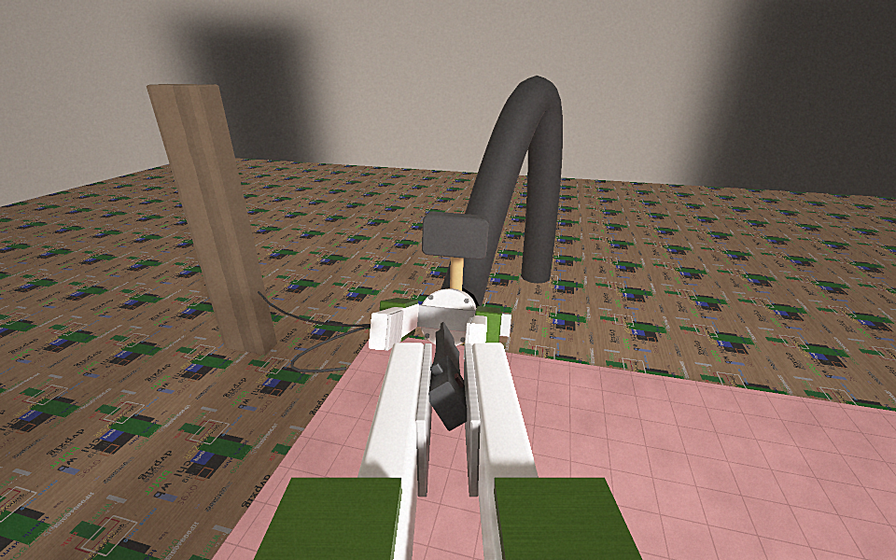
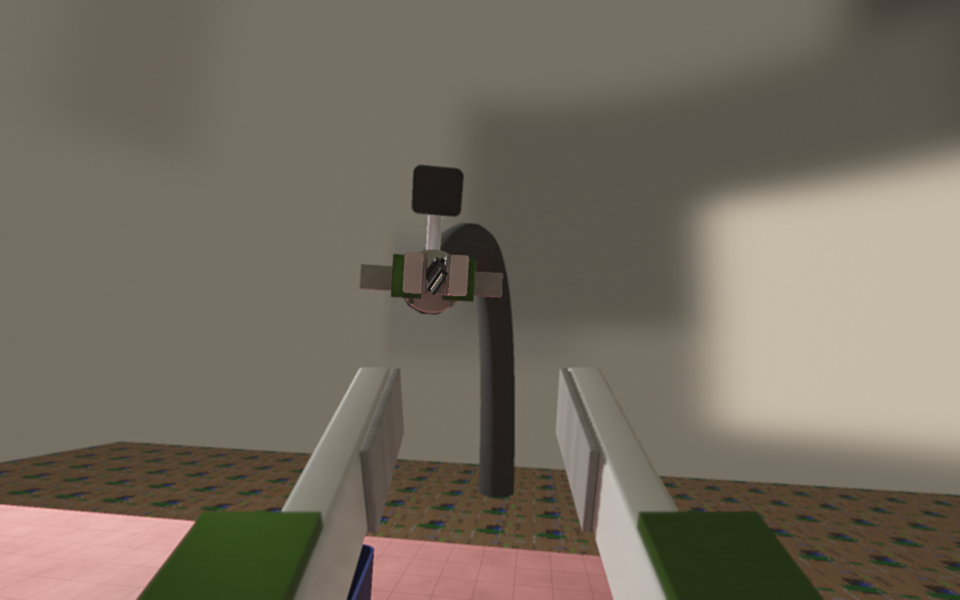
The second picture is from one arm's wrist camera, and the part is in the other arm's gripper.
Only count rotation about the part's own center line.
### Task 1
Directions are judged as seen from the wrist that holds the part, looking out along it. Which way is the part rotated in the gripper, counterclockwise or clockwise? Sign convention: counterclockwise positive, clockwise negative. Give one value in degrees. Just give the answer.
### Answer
+31

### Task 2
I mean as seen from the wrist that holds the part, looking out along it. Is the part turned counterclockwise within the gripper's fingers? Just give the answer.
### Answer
yes
